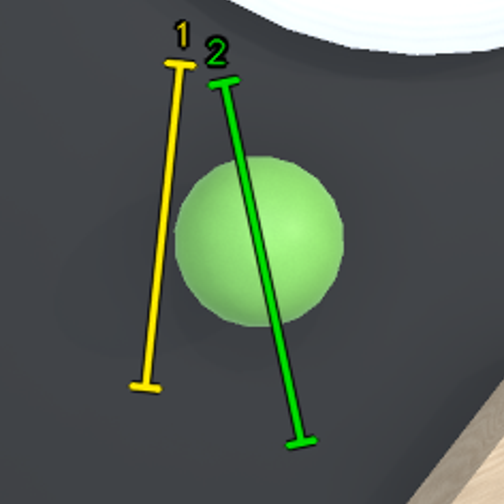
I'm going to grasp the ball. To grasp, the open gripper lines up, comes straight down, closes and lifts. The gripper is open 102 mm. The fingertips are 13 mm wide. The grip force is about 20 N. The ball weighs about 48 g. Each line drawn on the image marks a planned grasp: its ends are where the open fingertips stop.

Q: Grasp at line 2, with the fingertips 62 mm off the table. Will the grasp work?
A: No
